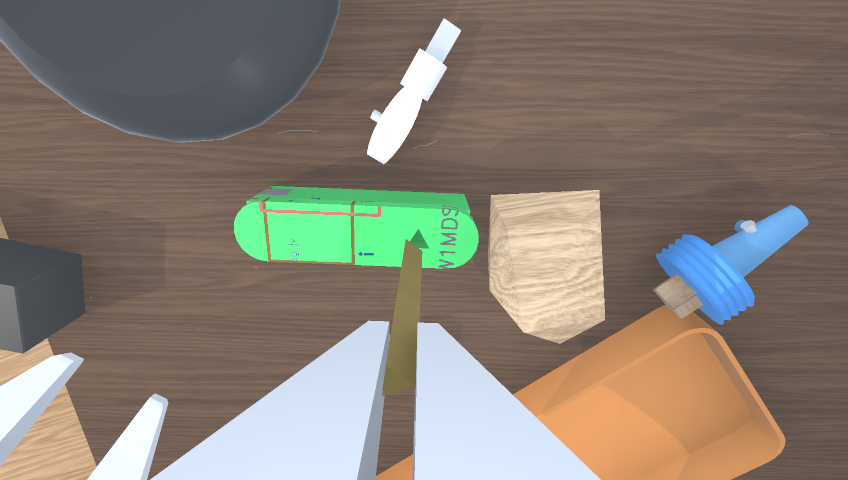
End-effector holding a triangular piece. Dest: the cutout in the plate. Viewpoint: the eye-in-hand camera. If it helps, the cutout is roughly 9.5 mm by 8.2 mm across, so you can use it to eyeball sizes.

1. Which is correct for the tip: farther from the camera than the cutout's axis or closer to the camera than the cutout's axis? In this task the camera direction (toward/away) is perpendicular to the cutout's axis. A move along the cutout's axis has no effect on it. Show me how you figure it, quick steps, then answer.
Tip at [410, 249], cutout at [417, 241]
Gap along the axis ≈ 11.5 mm
Pushed straight in, it lands at [411, 238]
Its miss has a component of 2.9 px closer to the camera
Scale that way ≈ 2.36 px/mm
Offset = 2.9 / 2.36 = 1.2 mm
So: closer

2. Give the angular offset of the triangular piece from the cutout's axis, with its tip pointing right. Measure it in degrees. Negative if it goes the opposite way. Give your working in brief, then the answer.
Tip at [410, 249]
50 mm back along its center line: [401, 323]
If it were straight, that would be at [403, 323]
The difference has a component of 1.6 px left
At about 3.99 px/mm, that's 1.6 / 3.99 = 0.4 mm
Its back end leans asin(0.4 / 50) = 0° that way
So: 0

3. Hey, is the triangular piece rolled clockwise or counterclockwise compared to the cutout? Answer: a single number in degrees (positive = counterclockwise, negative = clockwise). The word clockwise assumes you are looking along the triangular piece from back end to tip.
24

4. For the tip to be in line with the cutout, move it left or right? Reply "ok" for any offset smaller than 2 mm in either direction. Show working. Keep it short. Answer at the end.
Tip at [410, 249], cutout at [417, 241]
Gap along the axis ≈ 11.5 mm
Pushed straight in, it lands at [411, 238]
Its miss has a component of 6.7 px left
Scale that way ≈ 2.52 px/mm
Offset = 6.7 / 2.52 = 2.7 mm
So: right

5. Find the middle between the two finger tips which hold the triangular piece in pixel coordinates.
[403, 337]

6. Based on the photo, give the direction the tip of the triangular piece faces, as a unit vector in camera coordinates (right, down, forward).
[0.01, -0.35, 0.94]
